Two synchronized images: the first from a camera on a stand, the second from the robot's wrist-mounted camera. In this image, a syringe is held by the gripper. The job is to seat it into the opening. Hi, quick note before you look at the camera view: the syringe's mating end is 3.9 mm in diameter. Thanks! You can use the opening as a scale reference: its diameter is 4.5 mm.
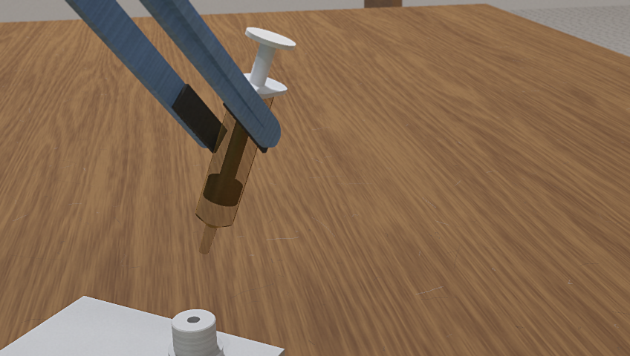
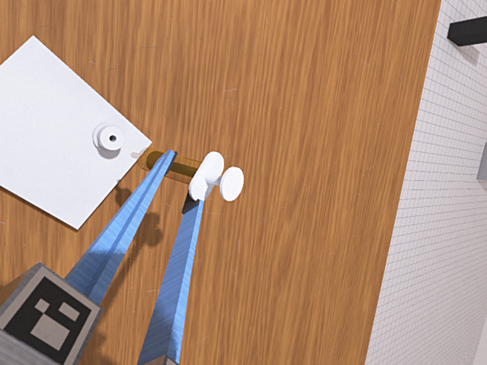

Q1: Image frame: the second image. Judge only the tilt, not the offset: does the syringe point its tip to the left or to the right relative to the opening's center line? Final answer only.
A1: left
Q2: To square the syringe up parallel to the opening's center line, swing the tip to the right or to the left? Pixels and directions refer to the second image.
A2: right
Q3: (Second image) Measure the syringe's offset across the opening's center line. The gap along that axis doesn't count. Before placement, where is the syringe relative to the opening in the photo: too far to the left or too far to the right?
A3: It's too far to the right.
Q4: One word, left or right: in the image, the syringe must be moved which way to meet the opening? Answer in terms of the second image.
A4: left
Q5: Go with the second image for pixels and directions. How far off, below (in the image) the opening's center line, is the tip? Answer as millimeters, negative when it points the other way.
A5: 7.3
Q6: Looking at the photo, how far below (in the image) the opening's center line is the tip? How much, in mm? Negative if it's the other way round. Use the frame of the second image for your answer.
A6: 7.3
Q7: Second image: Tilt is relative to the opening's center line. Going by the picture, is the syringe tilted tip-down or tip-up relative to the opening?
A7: tip-up
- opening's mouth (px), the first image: [193, 319]
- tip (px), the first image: [203, 251]
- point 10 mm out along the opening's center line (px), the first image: [191, 294]
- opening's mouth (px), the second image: [112, 138]
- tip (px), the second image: [132, 154]
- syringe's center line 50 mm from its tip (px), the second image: [194, 172]
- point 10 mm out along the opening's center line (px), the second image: [116, 139]
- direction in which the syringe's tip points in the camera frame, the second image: [-0.80, -0.23, 0.55]
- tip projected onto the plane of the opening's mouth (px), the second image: [119, 149]
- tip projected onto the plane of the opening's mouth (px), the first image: [208, 328]
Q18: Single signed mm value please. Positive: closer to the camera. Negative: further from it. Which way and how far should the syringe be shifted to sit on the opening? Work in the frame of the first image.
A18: -6.6
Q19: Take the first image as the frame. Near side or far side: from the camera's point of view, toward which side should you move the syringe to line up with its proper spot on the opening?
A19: Far side
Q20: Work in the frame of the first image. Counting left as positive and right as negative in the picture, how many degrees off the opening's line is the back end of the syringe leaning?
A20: -19°
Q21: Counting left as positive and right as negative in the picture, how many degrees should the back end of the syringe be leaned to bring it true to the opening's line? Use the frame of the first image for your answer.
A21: 19°
